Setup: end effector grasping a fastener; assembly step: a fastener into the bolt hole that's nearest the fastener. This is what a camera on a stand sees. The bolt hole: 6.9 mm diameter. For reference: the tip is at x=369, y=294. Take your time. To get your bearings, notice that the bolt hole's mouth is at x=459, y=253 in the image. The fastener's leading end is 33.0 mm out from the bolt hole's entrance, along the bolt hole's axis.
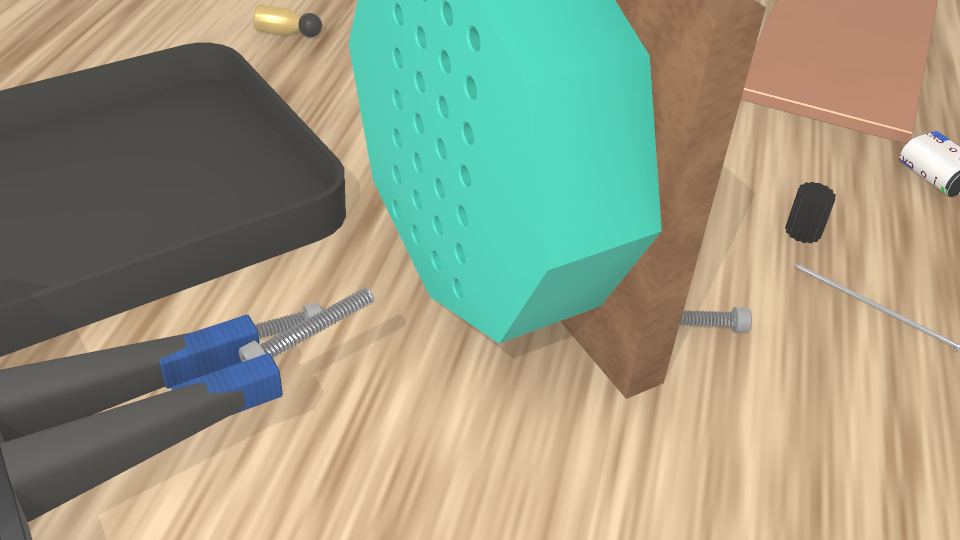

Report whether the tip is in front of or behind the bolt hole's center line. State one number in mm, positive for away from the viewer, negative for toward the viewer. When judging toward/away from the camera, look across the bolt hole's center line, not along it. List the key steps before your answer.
Tip at x=369, y=294, bolt hole at x=459, y=253
Gap along the axis ≈ 33.0 mm
Pushed straight in, it lands at x=459, y=265
Its miss has a component of 4.1 px away from the viewer
Scale that way ≈ 1.15 px/mm
Offset = 4.1 / 1.15 = 3.6 mm
Answer: +3.6

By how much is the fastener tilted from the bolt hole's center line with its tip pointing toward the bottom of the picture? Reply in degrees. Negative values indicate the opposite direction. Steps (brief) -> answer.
Tip at x=369, y=294
30 mm back along its center line: x=289, y=338
If it were straight, that would be at x=281, y=323
The difference has a component of 16.7 px toward the bottom of the picture
At about 3.22 px/mm, that's 16.7 / 3.22 = 5.2 mm
Its tail end leans asin(5.2 / 30) = 10° that way, so its tip points toward the top of the picture
Answer: -10

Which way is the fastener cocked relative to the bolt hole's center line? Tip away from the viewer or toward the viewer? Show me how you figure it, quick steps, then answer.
Tip at x=369, y=294
30 mm back along its center line: x=289, y=338
If it were straight, that would be at x=281, y=323
The difference has a component of 0.8 px toward the viewer
At about 0.7 px/mm, that's 0.8 / 0.7 = 1.1 mm
Its tail end leans asin(1.1 / 30) = 2° that way, so its tip points away from the viewer
Answer: away

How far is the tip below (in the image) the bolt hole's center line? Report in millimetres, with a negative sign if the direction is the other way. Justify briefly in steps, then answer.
Tip at x=369, y=294, bolt hole at x=459, y=253
Gap along the axis ≈ 33.0 mm
Pushed straight in, it lands at x=459, y=265
Its miss has a component of 11.0 px toward the bottom of the picture
Scale that way ≈ 2.99 px/mm
Offset = 11.0 / 2.99 = 3.7 mm
Answer: +3.7

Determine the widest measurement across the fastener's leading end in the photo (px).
18 px

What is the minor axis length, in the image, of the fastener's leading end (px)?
6 px

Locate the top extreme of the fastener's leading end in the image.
x=365, y=286

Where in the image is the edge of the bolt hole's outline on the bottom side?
x=462, y=263

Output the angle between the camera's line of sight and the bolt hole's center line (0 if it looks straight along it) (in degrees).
67 deg

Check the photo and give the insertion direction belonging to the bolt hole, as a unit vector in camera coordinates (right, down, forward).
[0.87, -0.29, 0.40]

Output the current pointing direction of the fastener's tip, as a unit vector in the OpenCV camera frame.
[0.79, -0.44, 0.43]
